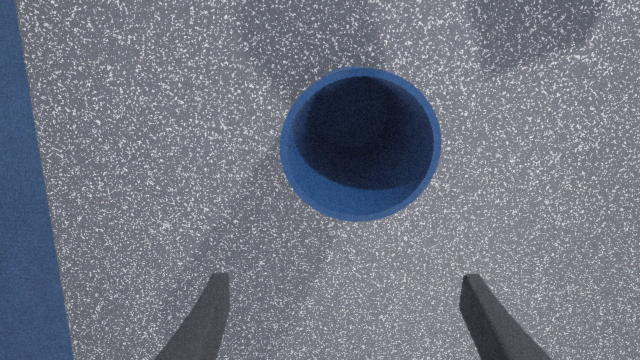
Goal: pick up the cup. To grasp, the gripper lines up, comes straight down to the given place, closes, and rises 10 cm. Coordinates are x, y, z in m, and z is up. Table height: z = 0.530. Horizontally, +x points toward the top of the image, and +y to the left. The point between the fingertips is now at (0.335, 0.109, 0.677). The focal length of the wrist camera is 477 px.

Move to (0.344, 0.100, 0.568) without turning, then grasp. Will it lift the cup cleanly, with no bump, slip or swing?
Yes
